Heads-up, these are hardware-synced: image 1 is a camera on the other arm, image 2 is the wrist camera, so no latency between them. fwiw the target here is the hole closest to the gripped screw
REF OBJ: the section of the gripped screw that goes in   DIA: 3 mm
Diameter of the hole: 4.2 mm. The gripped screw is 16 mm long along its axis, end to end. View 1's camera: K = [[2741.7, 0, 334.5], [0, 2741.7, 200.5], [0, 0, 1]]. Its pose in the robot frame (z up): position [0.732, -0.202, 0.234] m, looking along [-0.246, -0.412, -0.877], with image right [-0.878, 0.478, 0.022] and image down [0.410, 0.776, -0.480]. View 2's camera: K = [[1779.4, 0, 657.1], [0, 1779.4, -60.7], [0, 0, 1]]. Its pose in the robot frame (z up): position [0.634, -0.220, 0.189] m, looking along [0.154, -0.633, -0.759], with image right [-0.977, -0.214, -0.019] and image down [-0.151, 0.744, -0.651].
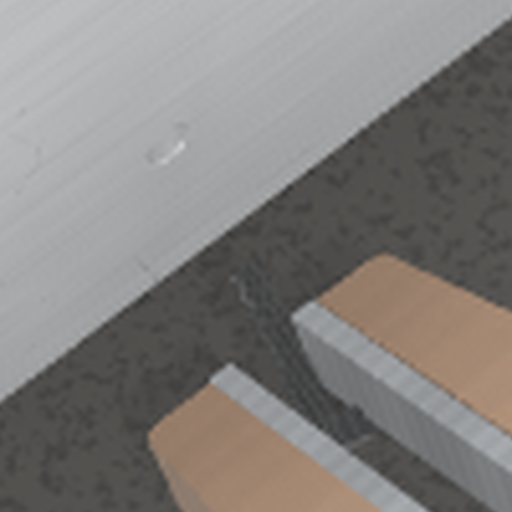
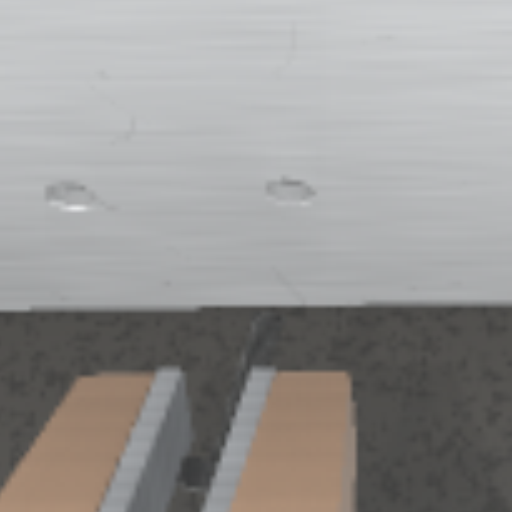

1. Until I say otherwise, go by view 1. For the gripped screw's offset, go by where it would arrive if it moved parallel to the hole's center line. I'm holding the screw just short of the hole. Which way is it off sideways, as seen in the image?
Left.
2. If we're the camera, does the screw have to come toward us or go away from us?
toward us
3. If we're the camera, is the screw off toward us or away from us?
away from us
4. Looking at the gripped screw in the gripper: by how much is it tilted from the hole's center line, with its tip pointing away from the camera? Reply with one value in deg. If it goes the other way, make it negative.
-11
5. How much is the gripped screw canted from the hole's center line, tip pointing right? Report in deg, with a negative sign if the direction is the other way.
18
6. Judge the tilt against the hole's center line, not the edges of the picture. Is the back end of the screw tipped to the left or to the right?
left
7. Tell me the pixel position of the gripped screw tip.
[245, 266]
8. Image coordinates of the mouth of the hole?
[168, 144]
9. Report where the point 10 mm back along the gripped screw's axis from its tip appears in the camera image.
[302, 381]
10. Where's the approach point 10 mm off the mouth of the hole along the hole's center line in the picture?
[252, 230]
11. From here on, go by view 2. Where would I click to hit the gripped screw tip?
[270, 314]
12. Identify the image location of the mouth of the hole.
[289, 193]
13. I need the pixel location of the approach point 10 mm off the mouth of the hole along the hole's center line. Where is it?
[275, 288]
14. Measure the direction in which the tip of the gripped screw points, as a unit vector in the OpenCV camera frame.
[0.22, -0.89, 0.40]
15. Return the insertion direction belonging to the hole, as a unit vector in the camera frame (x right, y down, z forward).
[-0.01, -0.76, 0.65]
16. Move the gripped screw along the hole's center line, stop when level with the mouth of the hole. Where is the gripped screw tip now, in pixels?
[285, 216]
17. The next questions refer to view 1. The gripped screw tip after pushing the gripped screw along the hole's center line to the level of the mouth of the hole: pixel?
[160, 177]
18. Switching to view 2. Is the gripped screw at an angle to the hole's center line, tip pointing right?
Yes
